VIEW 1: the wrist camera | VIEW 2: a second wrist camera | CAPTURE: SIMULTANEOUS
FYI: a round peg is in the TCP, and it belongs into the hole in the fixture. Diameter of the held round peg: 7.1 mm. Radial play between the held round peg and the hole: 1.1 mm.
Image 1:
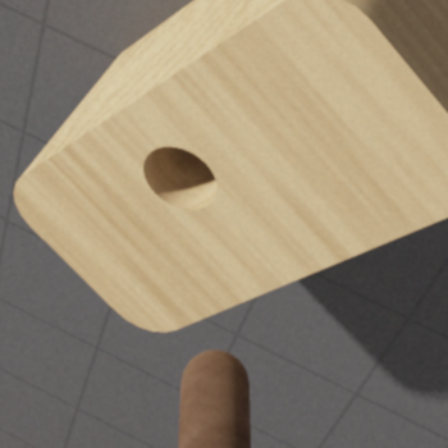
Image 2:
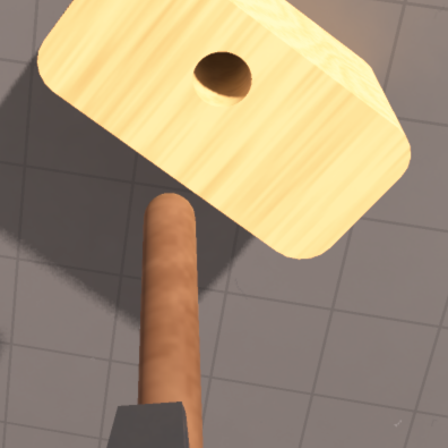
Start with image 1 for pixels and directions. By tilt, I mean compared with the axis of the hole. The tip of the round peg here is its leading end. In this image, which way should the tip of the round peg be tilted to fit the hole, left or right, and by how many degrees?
Right, 19 degrees
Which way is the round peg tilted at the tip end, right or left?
Left
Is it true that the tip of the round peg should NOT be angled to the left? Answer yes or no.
yes
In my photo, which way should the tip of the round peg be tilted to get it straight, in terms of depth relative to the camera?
Toward the camera
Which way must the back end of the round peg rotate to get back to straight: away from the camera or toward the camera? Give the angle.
Away from the camera, 8°
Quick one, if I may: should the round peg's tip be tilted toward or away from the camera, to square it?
Toward
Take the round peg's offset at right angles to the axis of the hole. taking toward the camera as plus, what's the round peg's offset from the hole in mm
-4.6 mm
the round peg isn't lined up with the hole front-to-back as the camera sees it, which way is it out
back, away from the camera
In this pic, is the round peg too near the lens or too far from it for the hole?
Too far
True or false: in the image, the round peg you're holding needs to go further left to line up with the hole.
True
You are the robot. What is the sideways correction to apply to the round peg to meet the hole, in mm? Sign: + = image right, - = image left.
-12.9 mm
